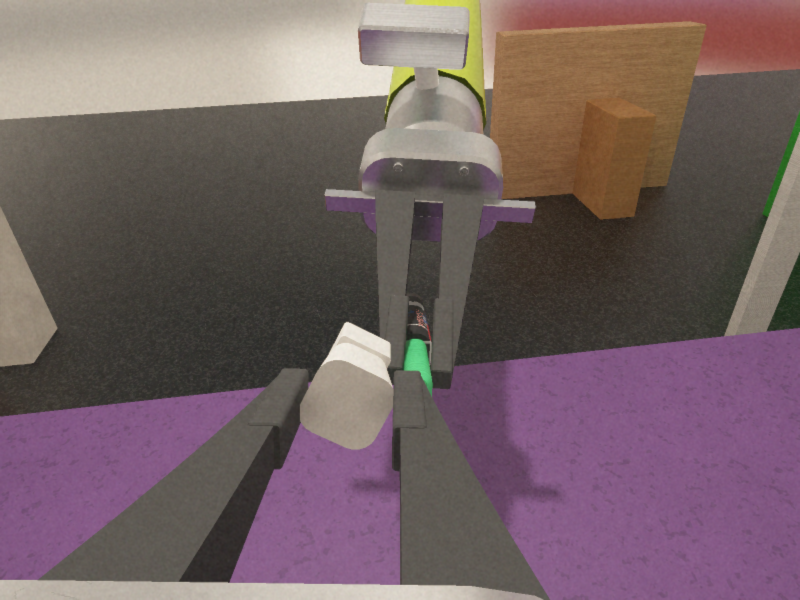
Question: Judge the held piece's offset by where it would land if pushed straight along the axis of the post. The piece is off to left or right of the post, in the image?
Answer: Left
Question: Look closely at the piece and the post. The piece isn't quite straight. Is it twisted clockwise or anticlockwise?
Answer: clockwise
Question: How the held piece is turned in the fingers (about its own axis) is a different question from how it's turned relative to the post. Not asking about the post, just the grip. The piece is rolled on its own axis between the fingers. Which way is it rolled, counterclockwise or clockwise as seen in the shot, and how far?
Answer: Clockwise, 27°
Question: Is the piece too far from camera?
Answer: No
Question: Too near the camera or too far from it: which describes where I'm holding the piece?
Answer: Too near the camera.
